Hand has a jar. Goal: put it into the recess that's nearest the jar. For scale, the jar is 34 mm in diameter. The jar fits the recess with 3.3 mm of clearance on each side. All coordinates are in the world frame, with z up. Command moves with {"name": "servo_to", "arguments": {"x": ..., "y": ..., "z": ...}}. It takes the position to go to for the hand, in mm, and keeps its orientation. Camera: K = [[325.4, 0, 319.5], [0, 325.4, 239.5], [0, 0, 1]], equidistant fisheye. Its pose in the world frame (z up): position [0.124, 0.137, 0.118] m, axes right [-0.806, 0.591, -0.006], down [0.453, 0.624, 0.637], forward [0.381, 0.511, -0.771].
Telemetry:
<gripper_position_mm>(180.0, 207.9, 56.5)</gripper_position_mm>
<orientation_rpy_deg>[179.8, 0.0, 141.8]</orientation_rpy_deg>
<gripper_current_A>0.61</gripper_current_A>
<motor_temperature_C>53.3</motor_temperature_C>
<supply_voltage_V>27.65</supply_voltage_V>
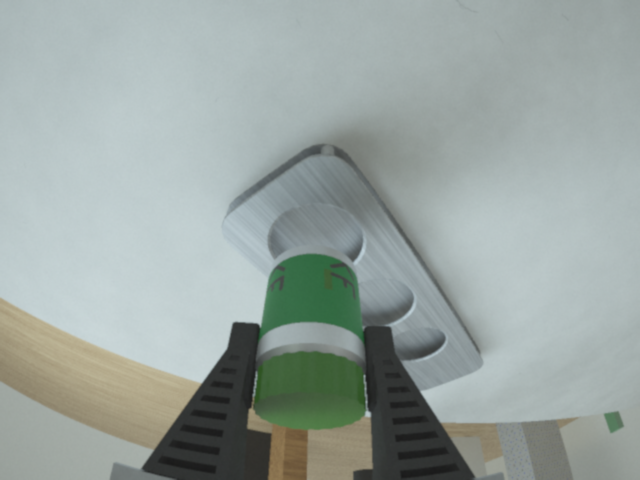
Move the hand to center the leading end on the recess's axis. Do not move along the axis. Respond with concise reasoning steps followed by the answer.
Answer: Now at (180.0, 207.9, 56.5)
Move by (-0.9, 0.7, 0.0)
x: 180.0 - 0.9 = 179.1
y: 207.9 + 0.7 = 208.6
z: 56.5 + 0.0 = 56.5
So: {"name": "servo_to", "arguments": {"x": 179.1, "y": 208.6, "z": 56.5}}
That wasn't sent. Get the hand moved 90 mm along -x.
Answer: {"name": "servo_to", "arguments": {"x": 90.0, "y": 207.9, "z": 56.5}}
